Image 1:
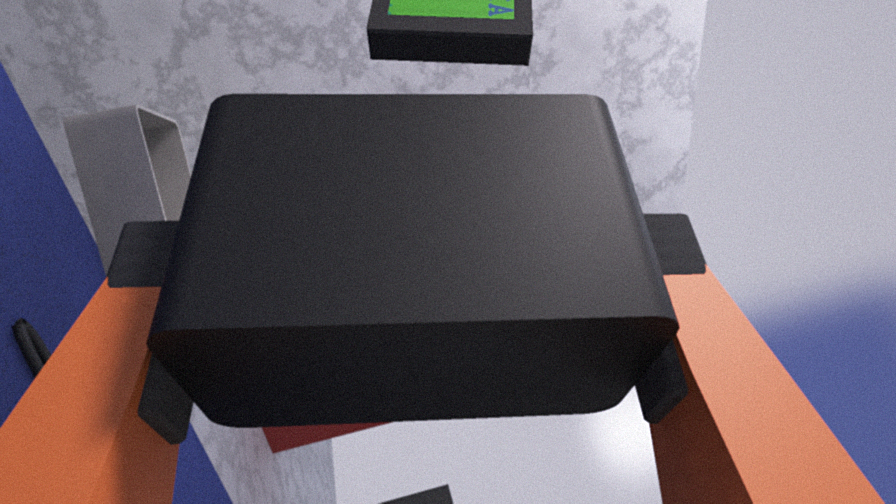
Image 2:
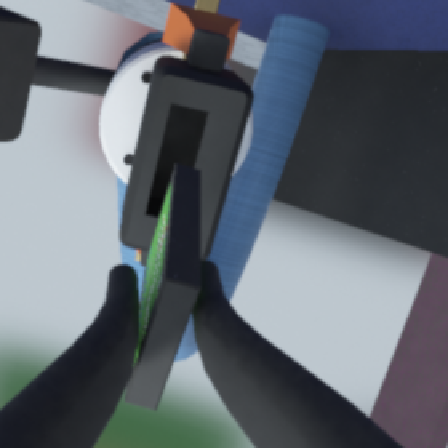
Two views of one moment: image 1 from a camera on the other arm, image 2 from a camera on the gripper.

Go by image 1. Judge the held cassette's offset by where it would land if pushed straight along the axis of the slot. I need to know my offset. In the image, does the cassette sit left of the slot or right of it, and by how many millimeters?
Right of it, 8.8 mm
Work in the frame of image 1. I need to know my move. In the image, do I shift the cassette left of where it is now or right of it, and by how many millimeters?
Left of it, 8.8 mm
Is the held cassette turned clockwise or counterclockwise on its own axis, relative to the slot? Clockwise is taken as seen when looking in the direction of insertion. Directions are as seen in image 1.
Clockwise
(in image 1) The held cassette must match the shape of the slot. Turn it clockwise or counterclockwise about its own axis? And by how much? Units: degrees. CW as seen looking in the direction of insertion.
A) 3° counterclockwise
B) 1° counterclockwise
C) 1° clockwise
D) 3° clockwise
A
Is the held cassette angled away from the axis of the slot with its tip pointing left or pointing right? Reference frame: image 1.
Left
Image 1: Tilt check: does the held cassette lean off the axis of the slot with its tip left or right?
Left
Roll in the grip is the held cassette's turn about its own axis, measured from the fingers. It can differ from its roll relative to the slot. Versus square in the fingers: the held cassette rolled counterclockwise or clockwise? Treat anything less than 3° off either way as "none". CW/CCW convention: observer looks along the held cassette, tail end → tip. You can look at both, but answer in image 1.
Clockwise
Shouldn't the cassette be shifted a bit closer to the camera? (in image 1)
Yes
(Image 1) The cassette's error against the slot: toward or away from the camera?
Away
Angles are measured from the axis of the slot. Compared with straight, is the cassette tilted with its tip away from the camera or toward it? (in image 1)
It's tilted with its tip away from the camera.
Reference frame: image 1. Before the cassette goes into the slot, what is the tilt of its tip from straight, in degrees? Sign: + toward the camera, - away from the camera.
-2°
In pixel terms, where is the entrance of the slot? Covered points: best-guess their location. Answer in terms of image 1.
(404, 145)
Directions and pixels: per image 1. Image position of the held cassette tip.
(449, 49)
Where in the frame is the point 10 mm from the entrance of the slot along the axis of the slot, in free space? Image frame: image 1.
(403, 104)
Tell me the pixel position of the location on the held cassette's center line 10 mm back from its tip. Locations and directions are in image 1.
(451, 17)
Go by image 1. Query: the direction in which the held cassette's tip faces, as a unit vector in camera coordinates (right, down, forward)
[-0.05, 0.84, -0.55]
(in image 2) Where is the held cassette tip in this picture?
(172, 216)
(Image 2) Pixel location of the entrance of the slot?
(176, 165)
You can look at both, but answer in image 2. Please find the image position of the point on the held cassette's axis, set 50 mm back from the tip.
(164, 306)
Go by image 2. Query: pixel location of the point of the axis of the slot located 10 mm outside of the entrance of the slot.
(177, 172)
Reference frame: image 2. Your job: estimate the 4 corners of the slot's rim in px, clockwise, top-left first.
(171, 103), (208, 112), (180, 222), (145, 214)
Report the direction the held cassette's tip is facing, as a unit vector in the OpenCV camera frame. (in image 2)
[0.07, -0.48, 0.87]
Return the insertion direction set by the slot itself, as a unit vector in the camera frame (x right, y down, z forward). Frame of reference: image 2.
[0.01, -0.39, 0.92]
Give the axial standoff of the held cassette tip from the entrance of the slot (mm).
26.0 mm
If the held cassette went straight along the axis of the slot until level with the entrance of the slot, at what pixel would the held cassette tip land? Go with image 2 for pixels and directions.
(169, 192)
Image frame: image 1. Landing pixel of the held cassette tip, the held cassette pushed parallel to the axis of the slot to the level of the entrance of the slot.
(458, 146)
